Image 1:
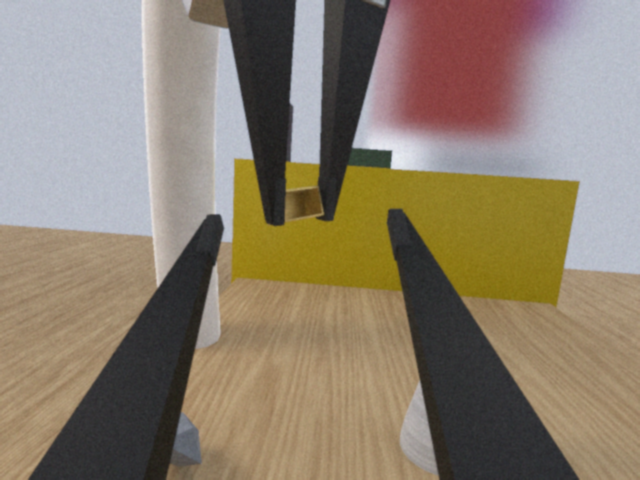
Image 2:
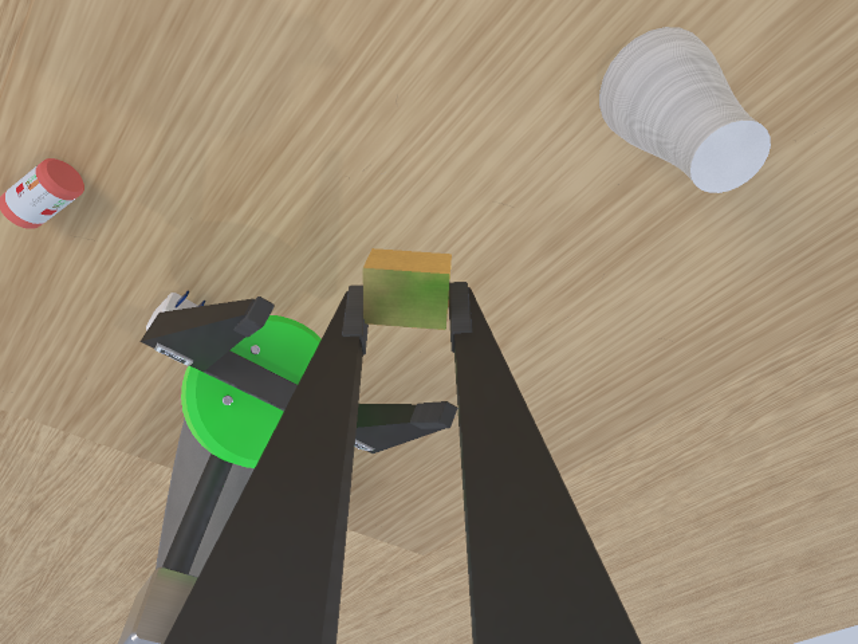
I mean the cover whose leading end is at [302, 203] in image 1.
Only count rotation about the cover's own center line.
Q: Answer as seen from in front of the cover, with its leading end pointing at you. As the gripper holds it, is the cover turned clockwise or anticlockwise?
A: anticlockwise
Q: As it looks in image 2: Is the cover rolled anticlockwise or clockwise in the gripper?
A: clockwise
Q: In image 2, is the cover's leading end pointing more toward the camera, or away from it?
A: away
